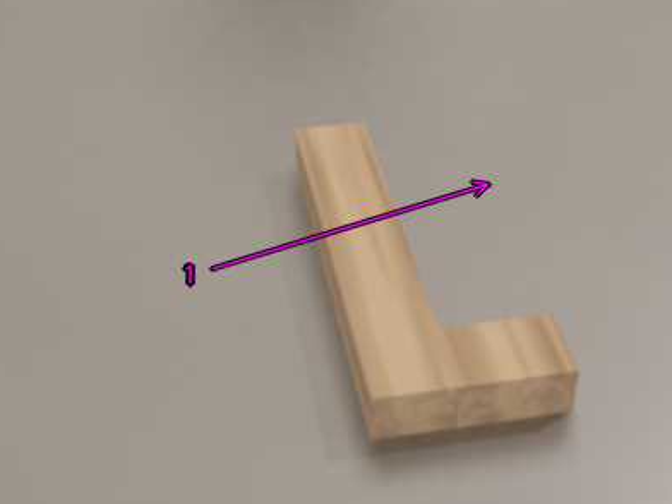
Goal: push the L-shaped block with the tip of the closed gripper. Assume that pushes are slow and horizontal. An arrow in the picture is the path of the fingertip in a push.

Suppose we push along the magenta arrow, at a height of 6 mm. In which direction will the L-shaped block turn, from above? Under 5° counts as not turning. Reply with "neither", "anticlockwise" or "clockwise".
clockwise
